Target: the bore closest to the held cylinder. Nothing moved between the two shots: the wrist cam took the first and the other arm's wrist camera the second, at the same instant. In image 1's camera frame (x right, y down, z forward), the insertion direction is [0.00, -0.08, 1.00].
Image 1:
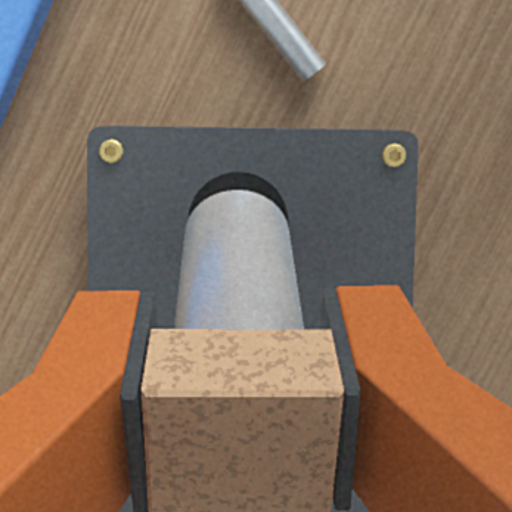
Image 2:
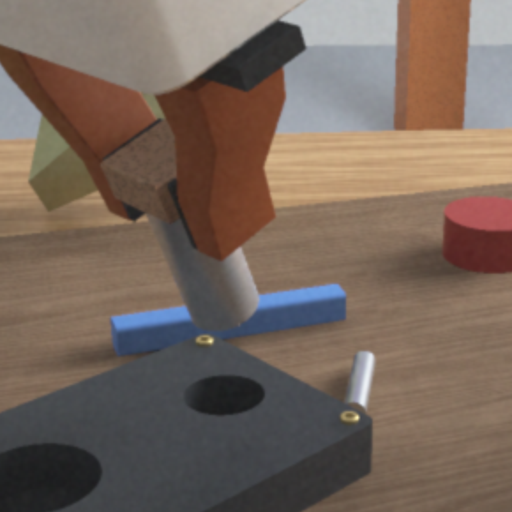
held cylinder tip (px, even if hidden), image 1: [236, 234]
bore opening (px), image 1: [238, 222]
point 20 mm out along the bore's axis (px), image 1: [237, 237]
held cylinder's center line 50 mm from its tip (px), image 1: [240, 447]
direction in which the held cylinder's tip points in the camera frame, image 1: [-0.01, -0.43, 0.90]
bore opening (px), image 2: [224, 394]
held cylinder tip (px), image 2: [225, 309]
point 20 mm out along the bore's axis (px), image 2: [221, 331]
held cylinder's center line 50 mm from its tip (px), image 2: [165, 159]
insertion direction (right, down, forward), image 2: [-0.05, 0.90, 0.44]
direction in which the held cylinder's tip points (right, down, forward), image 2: [0.17, 0.73, 0.67]
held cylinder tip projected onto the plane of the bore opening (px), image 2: [228, 392]
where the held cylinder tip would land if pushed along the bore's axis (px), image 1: [237, 214]
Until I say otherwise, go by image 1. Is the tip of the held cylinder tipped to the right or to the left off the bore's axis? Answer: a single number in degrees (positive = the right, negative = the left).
-0.9
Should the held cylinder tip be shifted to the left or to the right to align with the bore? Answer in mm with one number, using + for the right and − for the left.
0.1
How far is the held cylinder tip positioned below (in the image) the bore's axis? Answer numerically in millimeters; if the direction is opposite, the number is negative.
-1.8
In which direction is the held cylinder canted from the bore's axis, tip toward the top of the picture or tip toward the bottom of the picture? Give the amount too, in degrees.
up, 20.7°
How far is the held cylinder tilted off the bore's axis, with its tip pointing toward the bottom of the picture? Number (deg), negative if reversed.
-20.7
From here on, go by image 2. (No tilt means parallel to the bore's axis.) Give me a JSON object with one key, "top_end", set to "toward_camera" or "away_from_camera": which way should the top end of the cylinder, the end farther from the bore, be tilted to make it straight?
{"top_end": "away_from_camera"}
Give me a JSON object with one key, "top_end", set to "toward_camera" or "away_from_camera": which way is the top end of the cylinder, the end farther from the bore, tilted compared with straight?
{"top_end": "toward_camera"}
